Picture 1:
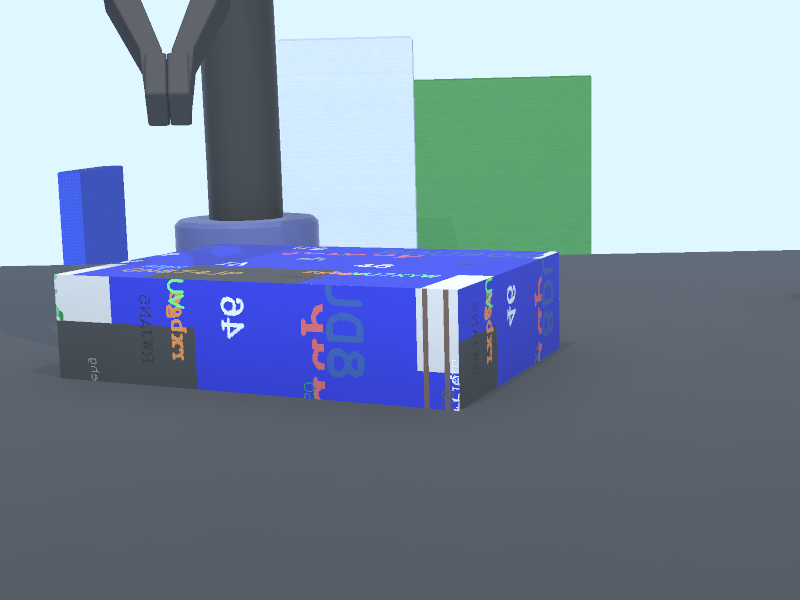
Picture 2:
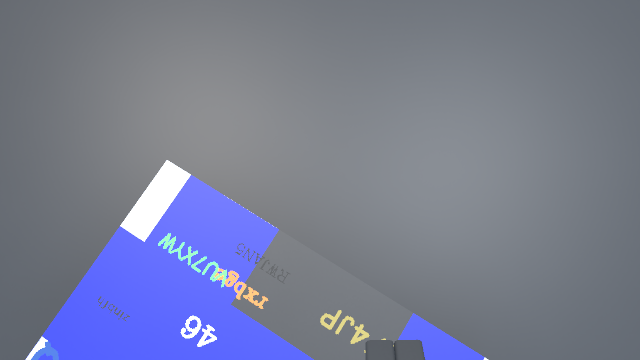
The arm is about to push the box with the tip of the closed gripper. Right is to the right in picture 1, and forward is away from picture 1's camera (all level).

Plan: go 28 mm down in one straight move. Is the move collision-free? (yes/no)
yes
